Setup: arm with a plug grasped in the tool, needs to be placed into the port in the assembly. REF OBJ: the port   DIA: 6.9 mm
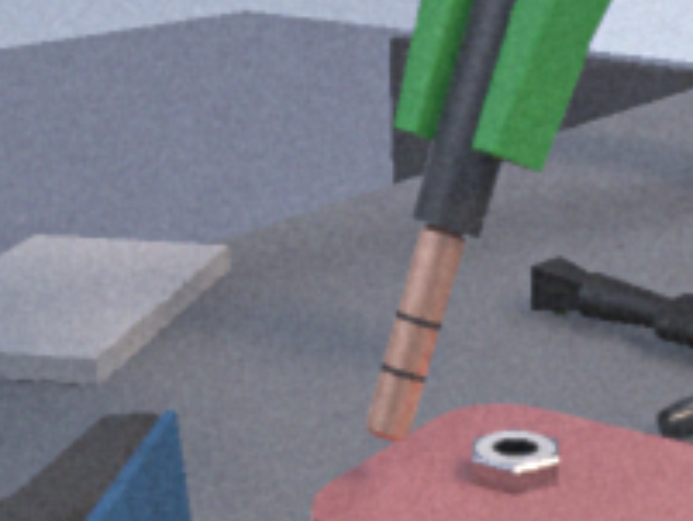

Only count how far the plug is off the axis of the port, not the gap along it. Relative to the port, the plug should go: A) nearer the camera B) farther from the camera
B
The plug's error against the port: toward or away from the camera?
Toward
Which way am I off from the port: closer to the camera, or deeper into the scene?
Closer to the camera.
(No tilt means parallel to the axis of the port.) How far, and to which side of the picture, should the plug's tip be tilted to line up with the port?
17° to the right
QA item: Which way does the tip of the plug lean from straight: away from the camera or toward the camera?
The tip leans 16° toward the camera.
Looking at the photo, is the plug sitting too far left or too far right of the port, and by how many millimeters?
Too far left, 19 mm
